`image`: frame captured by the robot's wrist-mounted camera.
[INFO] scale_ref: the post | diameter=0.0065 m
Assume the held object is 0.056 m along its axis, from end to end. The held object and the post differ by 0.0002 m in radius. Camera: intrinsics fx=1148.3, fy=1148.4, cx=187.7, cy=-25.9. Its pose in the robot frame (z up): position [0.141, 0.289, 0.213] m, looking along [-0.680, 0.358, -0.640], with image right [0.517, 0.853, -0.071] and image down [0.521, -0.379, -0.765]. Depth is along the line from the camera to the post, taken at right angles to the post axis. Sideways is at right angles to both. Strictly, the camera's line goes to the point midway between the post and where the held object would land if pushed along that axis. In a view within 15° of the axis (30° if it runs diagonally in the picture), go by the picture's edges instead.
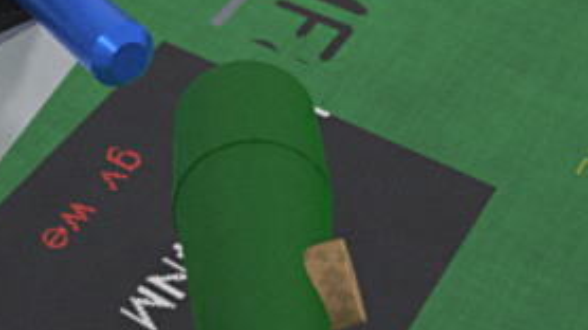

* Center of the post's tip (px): [128, 60]
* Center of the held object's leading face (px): [245, 121]
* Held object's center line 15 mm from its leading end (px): [254, 228]
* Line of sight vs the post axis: 37°
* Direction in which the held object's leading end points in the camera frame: [0.00, -0.39, 0.92]
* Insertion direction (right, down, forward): [-0.49, -0.34, 0.80]
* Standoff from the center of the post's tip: 14 mm
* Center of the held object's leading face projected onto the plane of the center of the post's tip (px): [165, 54]

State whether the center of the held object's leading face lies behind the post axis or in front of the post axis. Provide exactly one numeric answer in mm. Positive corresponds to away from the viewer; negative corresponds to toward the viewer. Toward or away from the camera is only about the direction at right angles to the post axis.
3

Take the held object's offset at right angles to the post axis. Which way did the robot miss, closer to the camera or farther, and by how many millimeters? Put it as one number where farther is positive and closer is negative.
+3 mm

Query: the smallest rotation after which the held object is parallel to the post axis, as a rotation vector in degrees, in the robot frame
[-6, 6, 28]

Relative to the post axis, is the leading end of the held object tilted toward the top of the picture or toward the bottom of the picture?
Up

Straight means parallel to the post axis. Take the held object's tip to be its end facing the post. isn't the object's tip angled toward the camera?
no

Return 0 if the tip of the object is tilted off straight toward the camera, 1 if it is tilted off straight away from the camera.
1

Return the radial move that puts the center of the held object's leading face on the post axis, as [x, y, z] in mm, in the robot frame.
[-0.2, -3.6, 1.1]

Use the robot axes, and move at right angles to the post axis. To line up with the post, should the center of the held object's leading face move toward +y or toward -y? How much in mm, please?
4 mm -y

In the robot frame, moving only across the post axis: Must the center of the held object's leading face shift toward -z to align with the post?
No
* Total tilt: 29°
